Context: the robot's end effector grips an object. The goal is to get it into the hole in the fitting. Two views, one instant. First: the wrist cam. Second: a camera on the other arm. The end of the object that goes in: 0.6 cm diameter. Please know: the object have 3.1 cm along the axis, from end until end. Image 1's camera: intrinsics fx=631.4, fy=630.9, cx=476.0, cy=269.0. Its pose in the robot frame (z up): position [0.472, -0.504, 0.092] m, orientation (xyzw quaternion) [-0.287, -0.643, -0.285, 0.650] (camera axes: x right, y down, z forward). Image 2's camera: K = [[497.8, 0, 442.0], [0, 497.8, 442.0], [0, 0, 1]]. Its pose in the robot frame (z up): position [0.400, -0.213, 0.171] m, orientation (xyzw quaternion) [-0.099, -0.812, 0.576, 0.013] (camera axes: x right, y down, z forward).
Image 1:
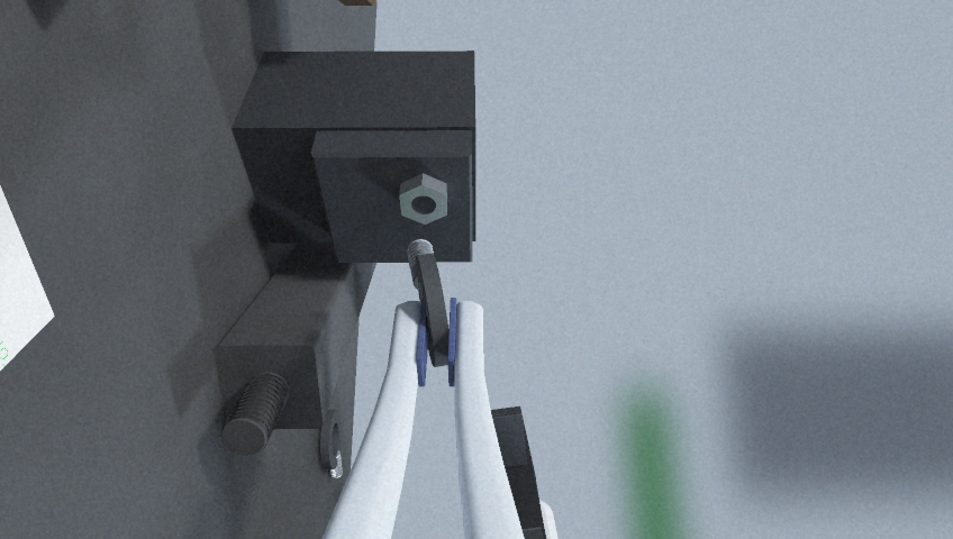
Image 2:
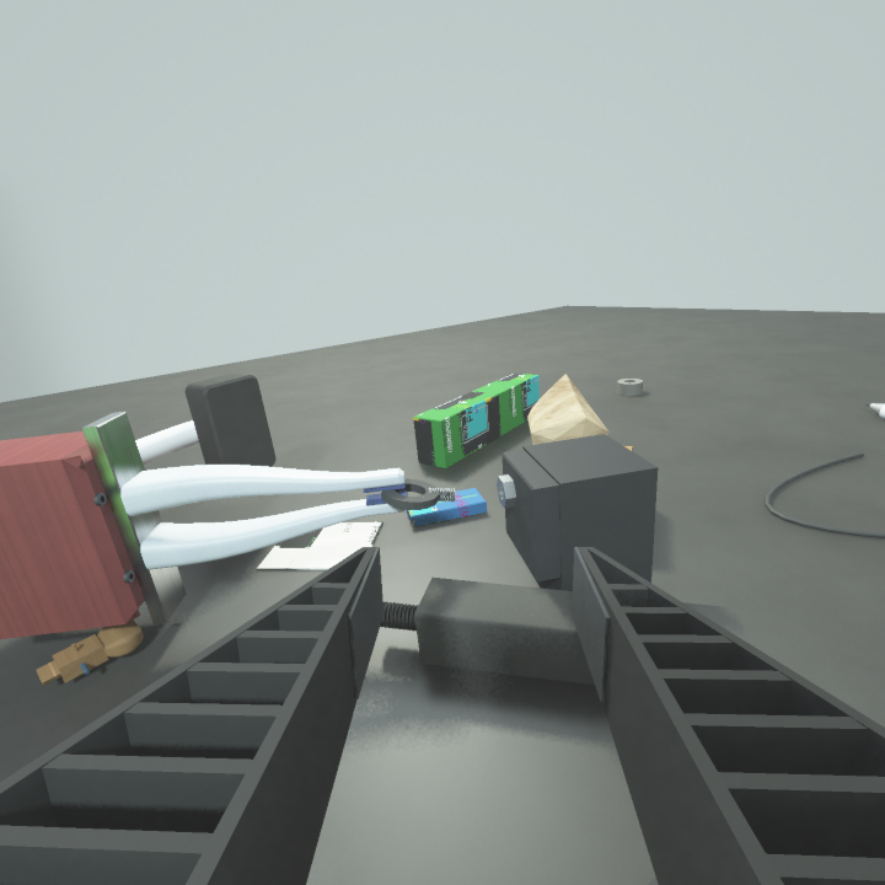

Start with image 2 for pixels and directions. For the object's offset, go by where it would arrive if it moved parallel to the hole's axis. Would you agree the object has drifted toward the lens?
No
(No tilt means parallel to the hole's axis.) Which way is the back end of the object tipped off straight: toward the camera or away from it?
The back end is tipped toward the camera.
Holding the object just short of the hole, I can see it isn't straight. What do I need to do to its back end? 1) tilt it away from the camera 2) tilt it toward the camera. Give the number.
1
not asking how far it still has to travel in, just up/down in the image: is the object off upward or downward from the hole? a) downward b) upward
b
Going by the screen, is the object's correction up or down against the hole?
The correction is down on the screen.
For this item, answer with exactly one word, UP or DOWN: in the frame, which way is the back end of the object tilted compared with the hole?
UP
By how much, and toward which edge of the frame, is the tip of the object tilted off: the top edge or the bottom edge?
11° toward the bottom edge
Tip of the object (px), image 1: [419, 248]
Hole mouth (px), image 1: [423, 205]
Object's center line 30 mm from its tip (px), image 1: [441, 352]
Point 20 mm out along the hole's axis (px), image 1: [419, 262]
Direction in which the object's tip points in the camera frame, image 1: [-0.21, -0.71, 0.67]
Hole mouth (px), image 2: [501, 492]
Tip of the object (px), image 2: [454, 495]
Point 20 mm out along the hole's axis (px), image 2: [454, 499]
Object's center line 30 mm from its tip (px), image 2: [382, 493]
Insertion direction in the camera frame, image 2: [0.98, -0.15, 0.14]
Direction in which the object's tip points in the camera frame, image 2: [0.98, 0.05, 0.19]
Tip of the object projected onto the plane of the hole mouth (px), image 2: [498, 487]
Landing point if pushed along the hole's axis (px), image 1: [422, 193]
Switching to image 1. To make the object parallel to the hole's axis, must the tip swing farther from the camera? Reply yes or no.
No
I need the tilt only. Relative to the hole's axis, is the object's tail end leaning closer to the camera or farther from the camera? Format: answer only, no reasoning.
Closer
